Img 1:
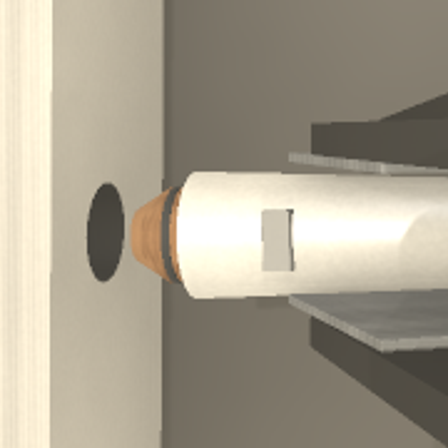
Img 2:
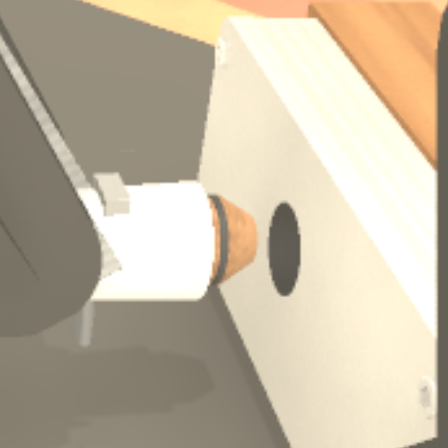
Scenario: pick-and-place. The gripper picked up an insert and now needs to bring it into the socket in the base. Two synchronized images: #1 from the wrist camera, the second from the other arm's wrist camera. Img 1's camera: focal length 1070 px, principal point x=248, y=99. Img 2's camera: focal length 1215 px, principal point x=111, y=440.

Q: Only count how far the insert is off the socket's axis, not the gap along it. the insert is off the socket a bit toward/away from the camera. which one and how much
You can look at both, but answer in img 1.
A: toward, 2.1 mm
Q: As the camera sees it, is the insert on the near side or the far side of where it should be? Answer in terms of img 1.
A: the near side
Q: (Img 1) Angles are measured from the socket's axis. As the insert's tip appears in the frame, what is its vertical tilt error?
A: Tip tilted down
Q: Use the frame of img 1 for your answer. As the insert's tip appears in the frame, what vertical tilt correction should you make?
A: Tip tilted up
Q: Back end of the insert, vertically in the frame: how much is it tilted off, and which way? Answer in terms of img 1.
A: 2°, up
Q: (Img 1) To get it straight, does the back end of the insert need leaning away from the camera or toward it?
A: Away from the camera
